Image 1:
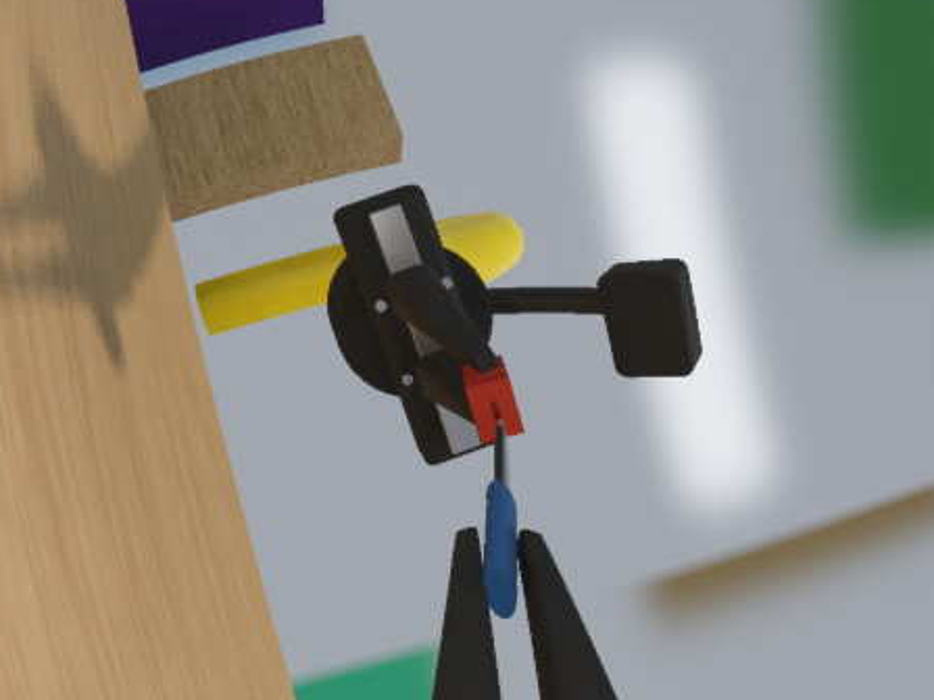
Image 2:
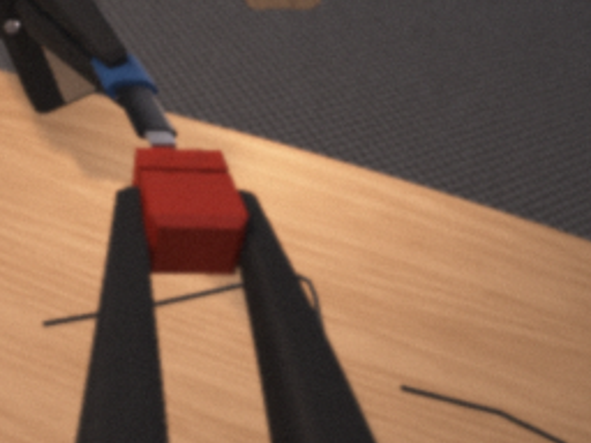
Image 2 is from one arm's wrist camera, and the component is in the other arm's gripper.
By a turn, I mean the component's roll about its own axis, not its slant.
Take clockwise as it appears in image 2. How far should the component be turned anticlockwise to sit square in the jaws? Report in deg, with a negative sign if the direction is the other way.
22

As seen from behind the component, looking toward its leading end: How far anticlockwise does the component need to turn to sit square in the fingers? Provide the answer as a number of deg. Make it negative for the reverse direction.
-22

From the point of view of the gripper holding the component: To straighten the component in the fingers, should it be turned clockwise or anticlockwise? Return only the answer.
Clockwise

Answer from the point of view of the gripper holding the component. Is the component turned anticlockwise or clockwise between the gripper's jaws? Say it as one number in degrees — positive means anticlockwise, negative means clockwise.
22
